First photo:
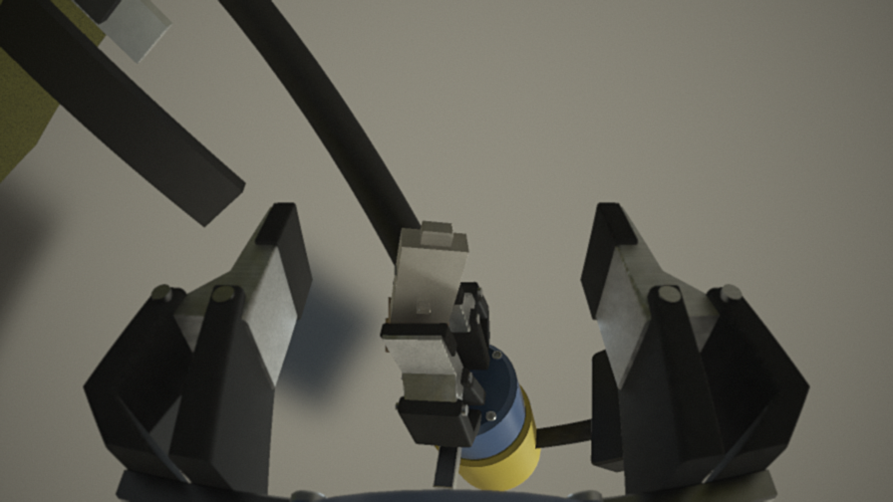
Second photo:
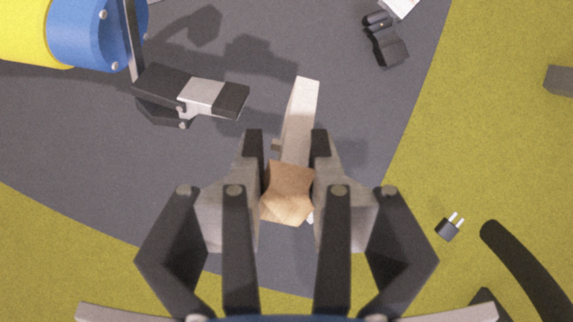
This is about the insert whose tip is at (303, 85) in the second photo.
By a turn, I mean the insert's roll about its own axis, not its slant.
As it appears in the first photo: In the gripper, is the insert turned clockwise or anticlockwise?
anticlockwise

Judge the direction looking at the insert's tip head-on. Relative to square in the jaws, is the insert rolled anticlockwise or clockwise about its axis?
anticlockwise

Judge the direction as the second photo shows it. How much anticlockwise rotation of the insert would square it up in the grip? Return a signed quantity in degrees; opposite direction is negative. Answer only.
11

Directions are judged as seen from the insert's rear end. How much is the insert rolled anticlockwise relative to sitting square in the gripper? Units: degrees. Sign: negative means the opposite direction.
-11

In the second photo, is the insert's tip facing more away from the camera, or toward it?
away
